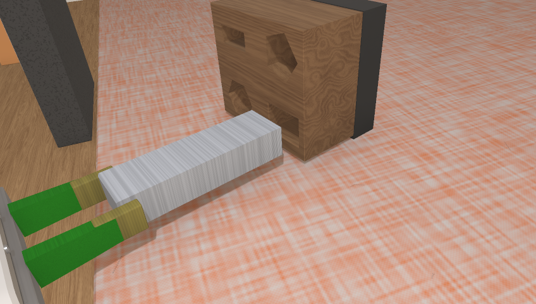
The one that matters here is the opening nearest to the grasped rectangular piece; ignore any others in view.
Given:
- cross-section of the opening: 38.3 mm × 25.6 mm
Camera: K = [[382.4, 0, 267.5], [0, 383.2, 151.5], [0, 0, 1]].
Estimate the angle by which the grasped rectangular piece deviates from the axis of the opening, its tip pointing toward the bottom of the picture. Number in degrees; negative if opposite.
0
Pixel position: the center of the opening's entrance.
[282, 124]
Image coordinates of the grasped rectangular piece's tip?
[268, 131]
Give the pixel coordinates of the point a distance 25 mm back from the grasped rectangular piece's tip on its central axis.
[242, 142]
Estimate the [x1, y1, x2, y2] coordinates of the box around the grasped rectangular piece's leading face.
[254, 111, 282, 152]
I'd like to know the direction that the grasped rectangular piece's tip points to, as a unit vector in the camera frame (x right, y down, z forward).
[0.79, -0.39, 0.48]
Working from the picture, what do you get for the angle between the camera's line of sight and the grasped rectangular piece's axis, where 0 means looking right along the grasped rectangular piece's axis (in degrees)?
60°
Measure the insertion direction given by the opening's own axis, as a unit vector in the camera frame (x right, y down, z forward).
[0.79, -0.39, 0.48]
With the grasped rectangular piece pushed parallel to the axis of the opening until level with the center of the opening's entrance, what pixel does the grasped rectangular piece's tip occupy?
[282, 124]
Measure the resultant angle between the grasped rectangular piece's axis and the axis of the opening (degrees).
0°
